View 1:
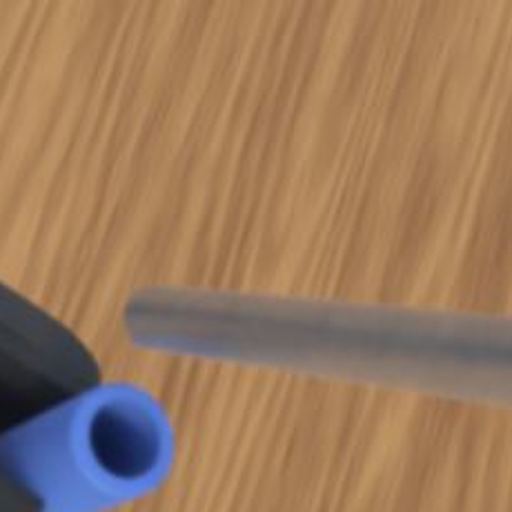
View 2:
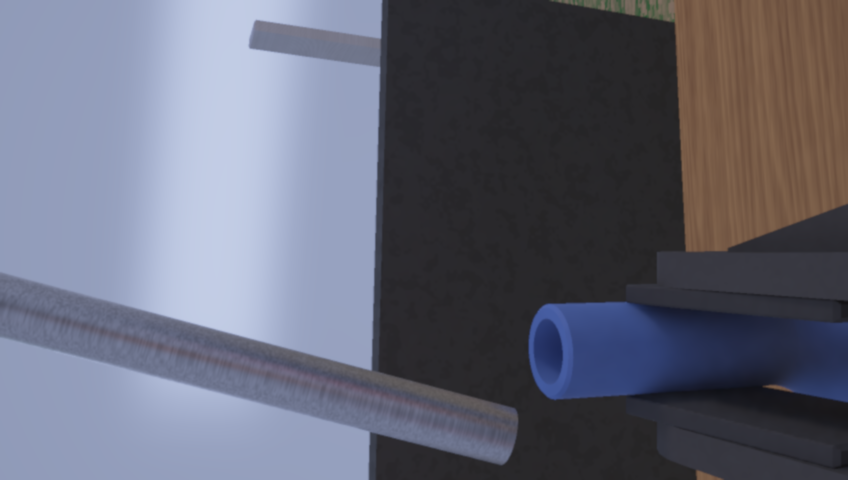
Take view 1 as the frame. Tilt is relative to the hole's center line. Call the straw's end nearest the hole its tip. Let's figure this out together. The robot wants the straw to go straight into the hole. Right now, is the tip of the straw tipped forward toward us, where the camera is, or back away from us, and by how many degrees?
Back away from us, 10 degrees.
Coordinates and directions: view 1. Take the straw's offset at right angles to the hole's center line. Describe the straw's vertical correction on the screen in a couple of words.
Move it down
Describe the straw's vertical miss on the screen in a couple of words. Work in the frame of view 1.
Too far up
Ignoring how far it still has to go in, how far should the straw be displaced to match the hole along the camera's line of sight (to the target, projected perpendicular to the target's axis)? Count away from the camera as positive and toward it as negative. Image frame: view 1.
-4.0 mm
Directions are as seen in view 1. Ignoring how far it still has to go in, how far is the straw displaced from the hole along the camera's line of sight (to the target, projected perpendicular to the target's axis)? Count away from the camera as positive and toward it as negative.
+4.0 mm
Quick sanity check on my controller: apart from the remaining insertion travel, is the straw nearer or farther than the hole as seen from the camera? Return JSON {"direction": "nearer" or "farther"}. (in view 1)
{"direction": "farther"}
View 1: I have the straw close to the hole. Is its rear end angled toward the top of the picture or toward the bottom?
Bottom
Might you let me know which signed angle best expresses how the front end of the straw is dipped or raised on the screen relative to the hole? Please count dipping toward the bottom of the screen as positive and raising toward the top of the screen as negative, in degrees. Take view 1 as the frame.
-15°
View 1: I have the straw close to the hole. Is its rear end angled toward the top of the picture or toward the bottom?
Bottom
